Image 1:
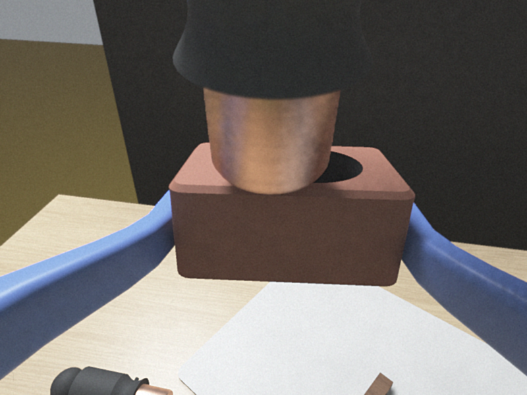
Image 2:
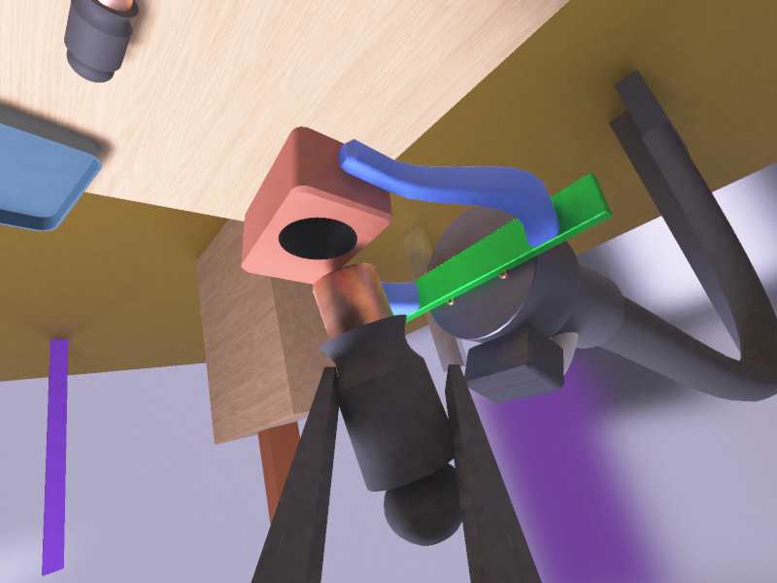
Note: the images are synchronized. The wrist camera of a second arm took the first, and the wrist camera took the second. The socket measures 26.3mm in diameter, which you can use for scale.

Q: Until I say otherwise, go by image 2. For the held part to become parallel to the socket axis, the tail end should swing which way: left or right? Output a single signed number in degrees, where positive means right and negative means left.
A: -16.1
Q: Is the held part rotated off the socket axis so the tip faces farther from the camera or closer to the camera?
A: Closer
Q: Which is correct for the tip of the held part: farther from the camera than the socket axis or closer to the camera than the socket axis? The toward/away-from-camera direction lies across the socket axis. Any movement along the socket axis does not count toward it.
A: Farther
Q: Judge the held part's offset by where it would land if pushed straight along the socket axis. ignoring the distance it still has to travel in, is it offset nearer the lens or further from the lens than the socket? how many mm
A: further from the lens, 15.9 mm
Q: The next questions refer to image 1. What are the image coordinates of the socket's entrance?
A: (310, 163)
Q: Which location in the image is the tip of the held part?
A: (270, 156)
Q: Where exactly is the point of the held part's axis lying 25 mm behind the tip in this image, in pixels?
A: (272, 35)
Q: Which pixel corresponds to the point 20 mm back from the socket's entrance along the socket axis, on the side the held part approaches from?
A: (316, 81)
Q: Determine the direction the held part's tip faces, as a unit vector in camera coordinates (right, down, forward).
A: [-0.01, 0.73, 0.68]
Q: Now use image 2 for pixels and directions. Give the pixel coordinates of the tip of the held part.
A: (343, 277)
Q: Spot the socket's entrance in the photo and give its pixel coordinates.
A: (318, 240)
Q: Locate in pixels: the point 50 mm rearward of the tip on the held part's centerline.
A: (391, 407)
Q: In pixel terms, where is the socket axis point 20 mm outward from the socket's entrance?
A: (320, 294)
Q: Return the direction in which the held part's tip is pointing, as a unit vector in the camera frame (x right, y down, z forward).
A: [-0.36, -0.91, 0.22]
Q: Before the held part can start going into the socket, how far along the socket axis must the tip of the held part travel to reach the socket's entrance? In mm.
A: 6.3 mm
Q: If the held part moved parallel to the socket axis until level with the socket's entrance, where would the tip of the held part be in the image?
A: (342, 262)
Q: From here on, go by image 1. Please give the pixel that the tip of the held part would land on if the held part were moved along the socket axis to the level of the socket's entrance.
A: (269, 184)
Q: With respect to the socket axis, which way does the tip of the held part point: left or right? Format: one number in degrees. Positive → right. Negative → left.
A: -1.0
